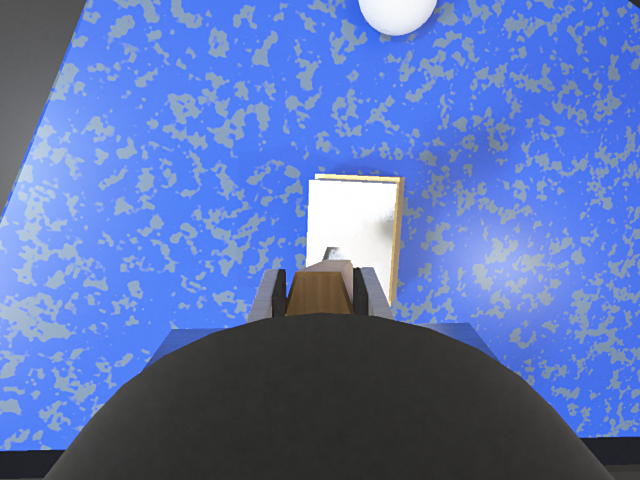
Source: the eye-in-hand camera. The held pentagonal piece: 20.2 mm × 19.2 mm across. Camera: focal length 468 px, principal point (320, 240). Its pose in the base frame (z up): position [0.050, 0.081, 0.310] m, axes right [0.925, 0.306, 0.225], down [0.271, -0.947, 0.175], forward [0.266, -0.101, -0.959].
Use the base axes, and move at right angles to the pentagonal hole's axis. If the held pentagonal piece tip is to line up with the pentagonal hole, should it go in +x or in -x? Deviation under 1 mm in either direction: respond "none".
-x
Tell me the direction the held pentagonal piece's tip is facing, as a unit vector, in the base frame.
[0.35, -0.08, -0.93]
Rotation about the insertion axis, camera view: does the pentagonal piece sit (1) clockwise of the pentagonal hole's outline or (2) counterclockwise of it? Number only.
2
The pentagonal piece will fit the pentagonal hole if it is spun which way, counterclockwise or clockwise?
clockwise
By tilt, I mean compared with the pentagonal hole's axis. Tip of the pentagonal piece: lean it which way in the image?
Right
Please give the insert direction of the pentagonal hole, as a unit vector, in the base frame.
[0.34, 0.10, -0.93]
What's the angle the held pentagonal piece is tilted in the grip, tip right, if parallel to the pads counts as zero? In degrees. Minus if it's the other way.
6
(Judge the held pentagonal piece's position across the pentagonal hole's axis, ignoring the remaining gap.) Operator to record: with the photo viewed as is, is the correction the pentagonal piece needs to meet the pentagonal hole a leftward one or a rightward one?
Leftward
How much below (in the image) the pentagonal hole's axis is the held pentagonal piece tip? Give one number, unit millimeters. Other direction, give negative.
-4.3
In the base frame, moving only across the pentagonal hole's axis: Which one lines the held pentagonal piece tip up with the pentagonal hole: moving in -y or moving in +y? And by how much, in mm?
-y, 5.9 mm
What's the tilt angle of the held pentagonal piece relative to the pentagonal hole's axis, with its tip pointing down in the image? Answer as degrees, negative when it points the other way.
10
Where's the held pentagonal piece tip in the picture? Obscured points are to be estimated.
(337, 277)
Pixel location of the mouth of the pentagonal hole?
(336, 261)
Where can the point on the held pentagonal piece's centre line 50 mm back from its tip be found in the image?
(330, 287)
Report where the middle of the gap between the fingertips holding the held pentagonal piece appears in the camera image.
(319, 298)
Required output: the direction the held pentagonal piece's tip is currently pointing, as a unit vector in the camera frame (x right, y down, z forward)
[0.09, 0.01, 1.00]
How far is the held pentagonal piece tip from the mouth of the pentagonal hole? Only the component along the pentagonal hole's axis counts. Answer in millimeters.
Unclear from nearly end-on: probably 49 to 78 mm. A side view would help.
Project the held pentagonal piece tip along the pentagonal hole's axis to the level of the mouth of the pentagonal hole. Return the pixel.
(347, 254)
